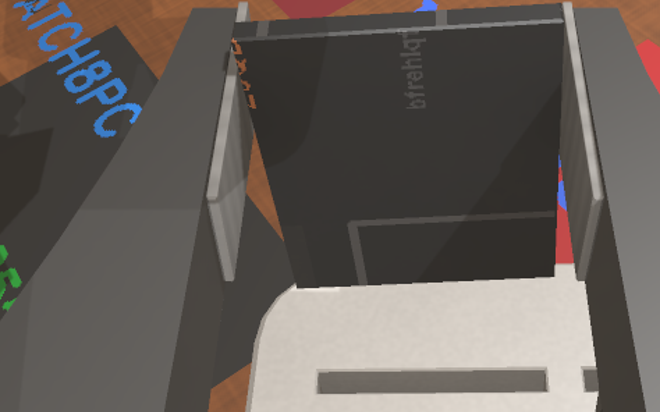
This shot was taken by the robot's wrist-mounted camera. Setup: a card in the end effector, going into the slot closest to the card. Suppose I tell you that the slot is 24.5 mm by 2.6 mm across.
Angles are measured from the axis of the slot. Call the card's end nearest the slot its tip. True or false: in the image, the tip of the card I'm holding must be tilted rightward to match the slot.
False
